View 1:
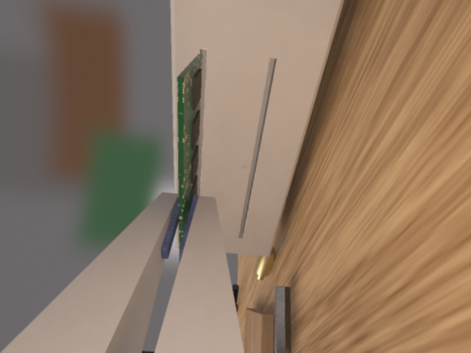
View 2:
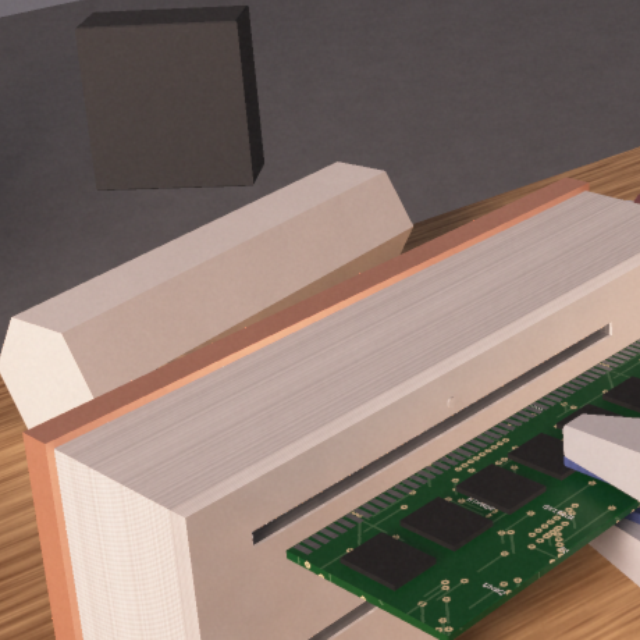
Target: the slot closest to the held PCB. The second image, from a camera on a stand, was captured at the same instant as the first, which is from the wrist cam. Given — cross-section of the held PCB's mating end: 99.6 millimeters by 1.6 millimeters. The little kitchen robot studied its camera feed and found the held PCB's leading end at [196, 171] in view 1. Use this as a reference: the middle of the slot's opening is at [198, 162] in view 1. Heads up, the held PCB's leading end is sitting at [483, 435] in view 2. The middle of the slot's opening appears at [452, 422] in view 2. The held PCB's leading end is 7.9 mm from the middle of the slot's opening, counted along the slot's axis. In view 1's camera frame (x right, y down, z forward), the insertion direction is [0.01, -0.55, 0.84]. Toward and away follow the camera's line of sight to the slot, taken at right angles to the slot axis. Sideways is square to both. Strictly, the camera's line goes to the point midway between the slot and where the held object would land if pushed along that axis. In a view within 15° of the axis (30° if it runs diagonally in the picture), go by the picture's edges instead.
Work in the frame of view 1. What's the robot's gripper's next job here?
It's lined up and straight, so slide it straight in.
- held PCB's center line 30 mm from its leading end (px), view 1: [184, 216]
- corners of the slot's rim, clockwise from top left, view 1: [199, 54], [206, 55], [197, 233], [193, 232]
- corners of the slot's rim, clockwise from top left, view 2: [260, 528], [605, 326], [606, 337], [262, 541]
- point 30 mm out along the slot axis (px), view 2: [577, 472]
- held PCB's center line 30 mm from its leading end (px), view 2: [612, 487]
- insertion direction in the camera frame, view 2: [-0.72, -0.17, 0.68]
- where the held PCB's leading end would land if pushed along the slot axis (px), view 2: [451, 423]
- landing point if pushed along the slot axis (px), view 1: [198, 163]
